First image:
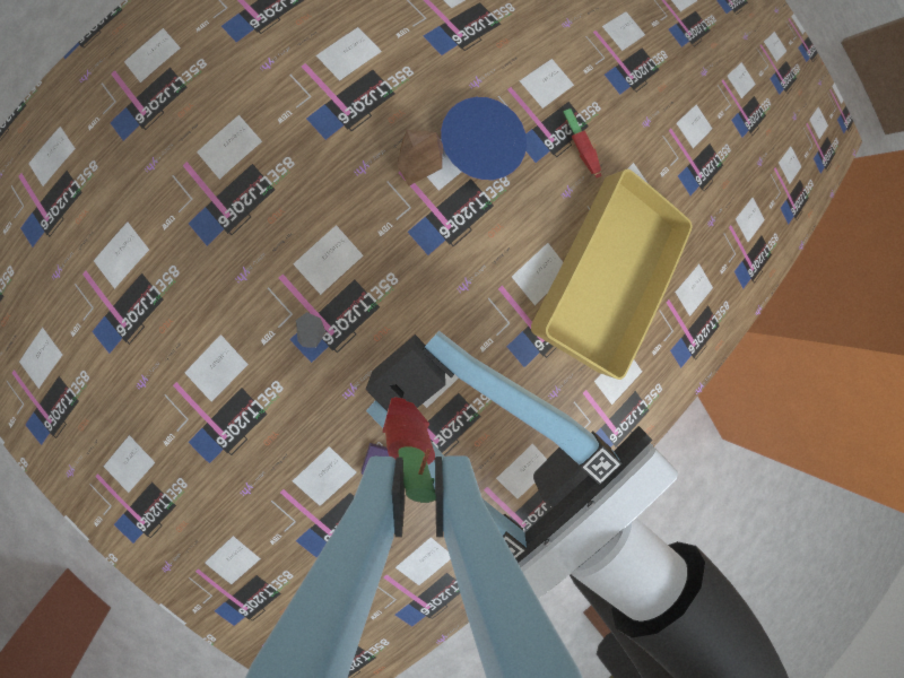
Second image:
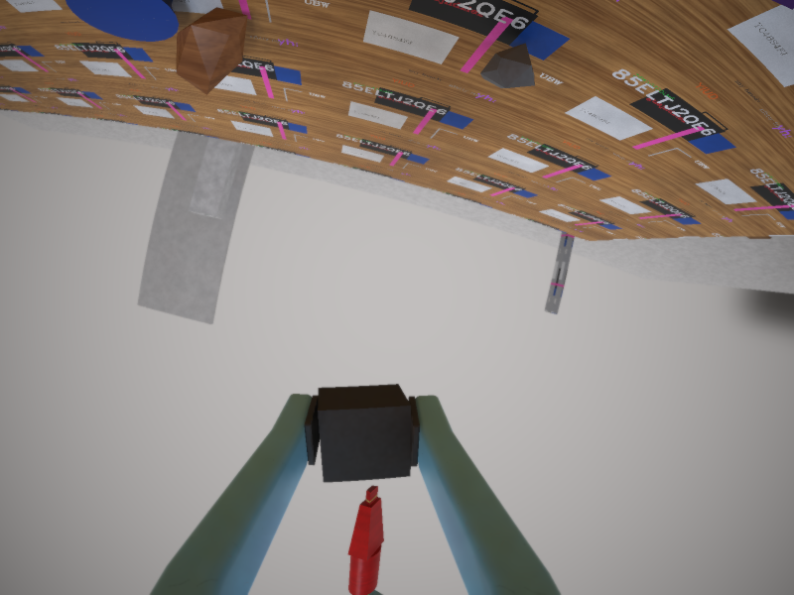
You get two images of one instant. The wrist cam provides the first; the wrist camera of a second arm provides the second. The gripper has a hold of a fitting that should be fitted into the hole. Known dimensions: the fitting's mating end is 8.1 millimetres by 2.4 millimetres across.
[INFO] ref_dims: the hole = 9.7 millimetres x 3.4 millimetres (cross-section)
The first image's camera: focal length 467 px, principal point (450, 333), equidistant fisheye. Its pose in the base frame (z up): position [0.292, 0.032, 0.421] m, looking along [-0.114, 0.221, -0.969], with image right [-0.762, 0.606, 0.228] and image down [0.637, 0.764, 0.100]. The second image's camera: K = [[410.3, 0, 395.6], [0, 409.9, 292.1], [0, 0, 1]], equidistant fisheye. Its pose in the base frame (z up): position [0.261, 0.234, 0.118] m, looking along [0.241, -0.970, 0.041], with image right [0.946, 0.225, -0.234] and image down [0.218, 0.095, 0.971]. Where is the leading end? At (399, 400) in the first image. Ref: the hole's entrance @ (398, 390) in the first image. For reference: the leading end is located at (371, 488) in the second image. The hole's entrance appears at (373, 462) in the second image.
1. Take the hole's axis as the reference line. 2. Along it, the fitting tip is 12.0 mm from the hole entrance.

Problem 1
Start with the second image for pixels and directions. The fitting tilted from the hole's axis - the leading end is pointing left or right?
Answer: right

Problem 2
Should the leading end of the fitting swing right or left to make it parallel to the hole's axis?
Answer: left

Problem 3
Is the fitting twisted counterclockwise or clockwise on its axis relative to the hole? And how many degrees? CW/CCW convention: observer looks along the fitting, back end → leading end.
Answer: counterclockwise, 31°

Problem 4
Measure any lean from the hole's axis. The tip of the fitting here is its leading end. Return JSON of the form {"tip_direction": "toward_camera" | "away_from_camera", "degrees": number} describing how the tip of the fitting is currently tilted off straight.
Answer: {"tip_direction": "away_from_camera", "degrees": 6}
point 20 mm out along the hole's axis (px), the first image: (394, 406)
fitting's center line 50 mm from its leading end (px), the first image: (410, 449)
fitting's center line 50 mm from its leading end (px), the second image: (363, 579)
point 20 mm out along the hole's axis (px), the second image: (374, 502)
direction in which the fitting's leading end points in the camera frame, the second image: [0.10, -1.00, 0.01]
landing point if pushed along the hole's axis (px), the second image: (371, 463)
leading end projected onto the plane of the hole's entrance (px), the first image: (401, 391)
